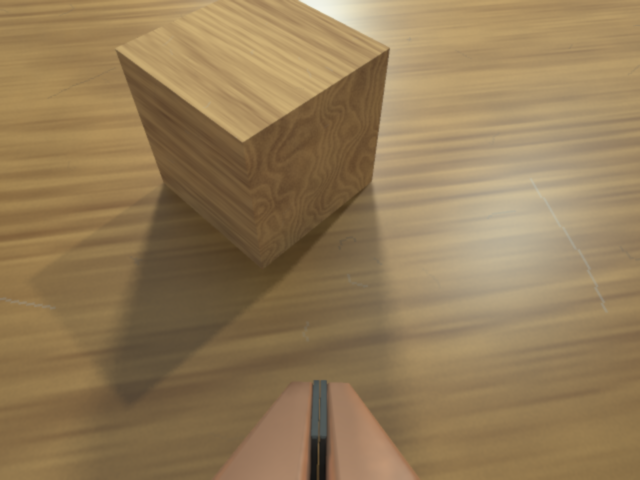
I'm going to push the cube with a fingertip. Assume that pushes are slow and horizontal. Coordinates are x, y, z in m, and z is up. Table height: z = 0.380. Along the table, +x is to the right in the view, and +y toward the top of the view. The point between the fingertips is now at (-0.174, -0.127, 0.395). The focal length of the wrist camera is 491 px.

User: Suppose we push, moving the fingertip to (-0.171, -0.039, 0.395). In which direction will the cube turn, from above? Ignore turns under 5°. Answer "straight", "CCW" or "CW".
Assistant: CCW

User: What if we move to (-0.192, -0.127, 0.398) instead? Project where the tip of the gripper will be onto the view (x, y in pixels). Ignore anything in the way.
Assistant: (234, 401)

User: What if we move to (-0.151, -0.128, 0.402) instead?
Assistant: (438, 398)

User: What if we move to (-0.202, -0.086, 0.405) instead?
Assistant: (206, 223)
